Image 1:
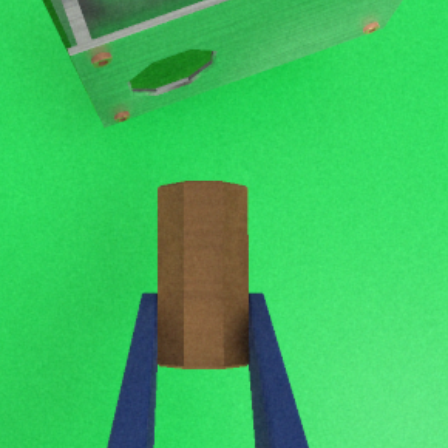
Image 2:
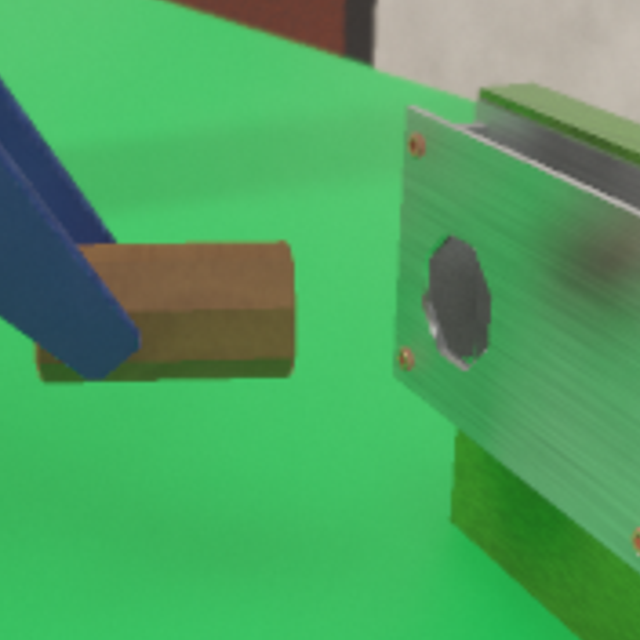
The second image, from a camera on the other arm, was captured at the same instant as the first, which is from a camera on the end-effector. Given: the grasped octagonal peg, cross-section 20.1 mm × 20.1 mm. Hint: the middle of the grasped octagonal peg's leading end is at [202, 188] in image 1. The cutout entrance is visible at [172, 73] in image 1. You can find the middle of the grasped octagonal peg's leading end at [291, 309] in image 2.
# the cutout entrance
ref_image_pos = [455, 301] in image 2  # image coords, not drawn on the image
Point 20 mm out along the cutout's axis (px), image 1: [202, 152]
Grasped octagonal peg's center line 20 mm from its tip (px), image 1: [202, 275]
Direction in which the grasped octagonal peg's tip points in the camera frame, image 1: [0.00, -1.00, 0.08]
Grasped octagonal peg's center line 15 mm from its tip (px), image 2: [197, 311]
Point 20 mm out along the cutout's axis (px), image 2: [346, 317]
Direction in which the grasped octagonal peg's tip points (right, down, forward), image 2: [1.00, -0.02, 0.06]
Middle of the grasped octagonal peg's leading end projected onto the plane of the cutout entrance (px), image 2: [447, 286]
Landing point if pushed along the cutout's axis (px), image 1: [160, 75]
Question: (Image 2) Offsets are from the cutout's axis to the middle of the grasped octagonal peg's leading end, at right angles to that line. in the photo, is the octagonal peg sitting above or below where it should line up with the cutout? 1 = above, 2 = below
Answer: 1
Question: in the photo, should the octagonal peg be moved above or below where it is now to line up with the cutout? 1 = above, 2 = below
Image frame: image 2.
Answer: 2
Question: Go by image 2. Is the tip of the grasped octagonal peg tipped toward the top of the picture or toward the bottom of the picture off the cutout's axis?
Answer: Down
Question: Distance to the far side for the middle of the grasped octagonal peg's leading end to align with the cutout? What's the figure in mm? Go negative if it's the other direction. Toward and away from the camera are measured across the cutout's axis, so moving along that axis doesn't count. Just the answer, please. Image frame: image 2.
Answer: -2
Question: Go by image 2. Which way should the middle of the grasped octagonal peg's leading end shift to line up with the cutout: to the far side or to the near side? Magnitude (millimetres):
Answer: 2 mm to the near side
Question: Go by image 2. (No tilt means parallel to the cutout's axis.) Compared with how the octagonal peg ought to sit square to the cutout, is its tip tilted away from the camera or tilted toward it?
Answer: Toward it
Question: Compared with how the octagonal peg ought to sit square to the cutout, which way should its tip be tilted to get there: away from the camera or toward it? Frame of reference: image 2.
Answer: Away from the camera
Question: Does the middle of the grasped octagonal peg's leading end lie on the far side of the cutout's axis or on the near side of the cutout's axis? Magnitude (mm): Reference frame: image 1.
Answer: 2 mm to the near side
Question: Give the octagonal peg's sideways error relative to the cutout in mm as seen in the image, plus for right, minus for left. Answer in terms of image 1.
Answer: -3 mm
